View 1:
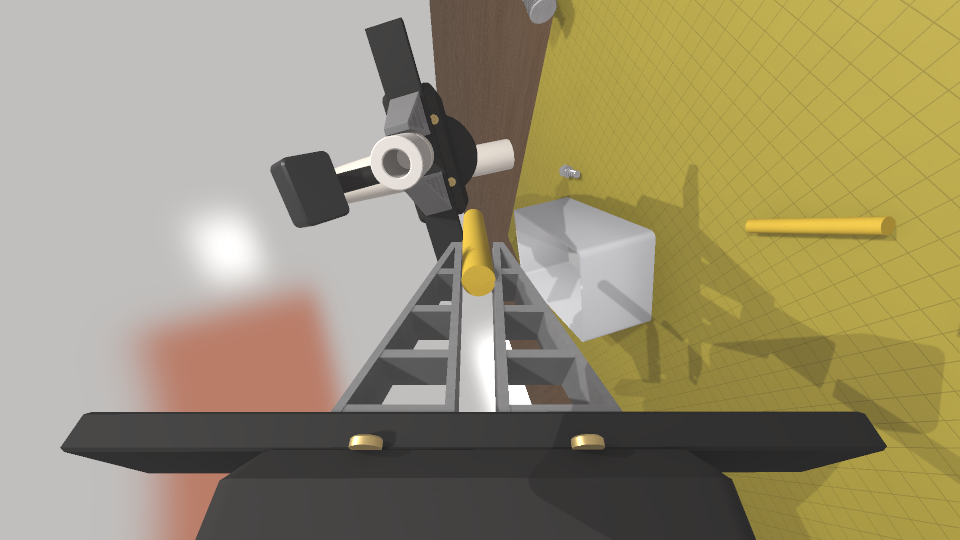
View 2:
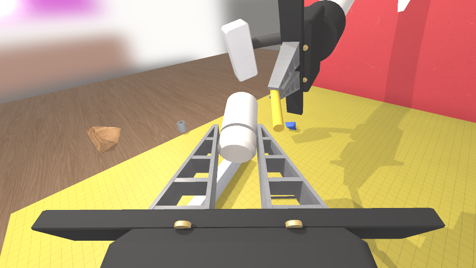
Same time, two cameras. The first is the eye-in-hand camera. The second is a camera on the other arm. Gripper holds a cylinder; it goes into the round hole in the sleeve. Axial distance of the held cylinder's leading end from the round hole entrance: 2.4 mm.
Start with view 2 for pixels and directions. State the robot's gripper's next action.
Move the cylinder 24 mm left and 24 mm towards the camera. Then slide it straight in.
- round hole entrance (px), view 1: (396, 163)
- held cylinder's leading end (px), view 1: (473, 218)
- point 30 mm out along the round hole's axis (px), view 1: (374, 176)
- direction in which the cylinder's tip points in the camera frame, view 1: [-0.04, -0.38, 0.93]
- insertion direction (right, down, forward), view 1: [-0.01, -0.40, 0.92]
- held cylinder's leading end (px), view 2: (278, 128)
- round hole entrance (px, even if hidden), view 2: (242, 104)
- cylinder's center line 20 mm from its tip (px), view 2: (276, 110)
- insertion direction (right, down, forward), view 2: [-0.09, 0.76, -0.65]
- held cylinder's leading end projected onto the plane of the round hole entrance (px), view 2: (278, 130)
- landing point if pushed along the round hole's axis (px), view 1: (473, 217)
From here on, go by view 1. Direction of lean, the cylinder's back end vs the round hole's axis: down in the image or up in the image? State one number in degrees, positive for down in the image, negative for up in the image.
-1
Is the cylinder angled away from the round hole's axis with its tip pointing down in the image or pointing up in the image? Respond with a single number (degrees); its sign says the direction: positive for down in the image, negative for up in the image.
+1
